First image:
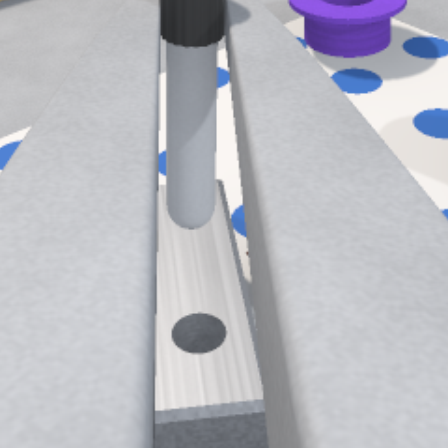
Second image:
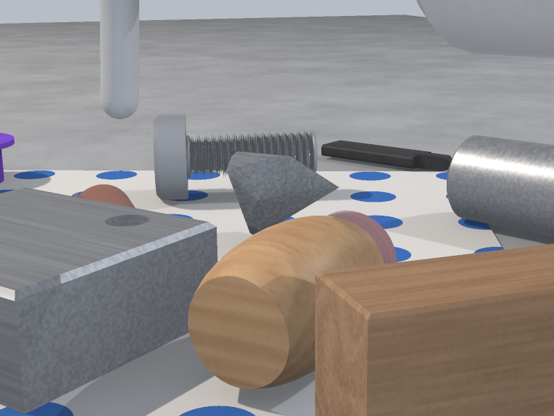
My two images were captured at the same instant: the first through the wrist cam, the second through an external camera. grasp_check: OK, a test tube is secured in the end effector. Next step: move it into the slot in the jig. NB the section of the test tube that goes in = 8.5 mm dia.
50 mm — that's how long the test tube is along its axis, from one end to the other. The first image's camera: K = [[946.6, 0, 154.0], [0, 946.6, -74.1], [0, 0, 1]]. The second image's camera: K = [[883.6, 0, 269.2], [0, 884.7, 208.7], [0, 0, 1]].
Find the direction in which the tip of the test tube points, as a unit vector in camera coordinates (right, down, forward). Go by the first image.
[0.01, 0.94, 0.33]
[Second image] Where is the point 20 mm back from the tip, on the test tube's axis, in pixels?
(119, 27)
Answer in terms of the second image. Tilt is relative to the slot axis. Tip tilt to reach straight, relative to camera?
3° away from the camera.
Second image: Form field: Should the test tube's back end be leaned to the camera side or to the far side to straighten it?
The back end should be leaned 3° to the camera side.
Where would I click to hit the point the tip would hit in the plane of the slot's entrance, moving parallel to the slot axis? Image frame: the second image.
(125, 220)
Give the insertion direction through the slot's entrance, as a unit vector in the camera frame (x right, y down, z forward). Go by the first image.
[0.08, 0.94, 0.33]
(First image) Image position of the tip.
(190, 223)
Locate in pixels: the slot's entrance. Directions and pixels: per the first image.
(198, 332)
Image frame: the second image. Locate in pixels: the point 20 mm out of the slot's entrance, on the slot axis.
(122, 134)
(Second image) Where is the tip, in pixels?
(119, 118)
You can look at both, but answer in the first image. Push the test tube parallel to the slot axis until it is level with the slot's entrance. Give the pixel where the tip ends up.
(198, 330)
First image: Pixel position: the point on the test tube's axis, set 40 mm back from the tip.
(192, 15)
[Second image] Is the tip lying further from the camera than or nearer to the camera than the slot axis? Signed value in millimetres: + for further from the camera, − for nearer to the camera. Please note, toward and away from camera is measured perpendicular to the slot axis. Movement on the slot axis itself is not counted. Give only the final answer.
0.4
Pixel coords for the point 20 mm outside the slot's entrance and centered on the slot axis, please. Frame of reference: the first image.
(191, 242)
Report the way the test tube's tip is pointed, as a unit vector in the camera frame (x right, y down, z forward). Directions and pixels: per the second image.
[-0.03, 0.98, 0.20]
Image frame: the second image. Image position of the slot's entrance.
(127, 220)
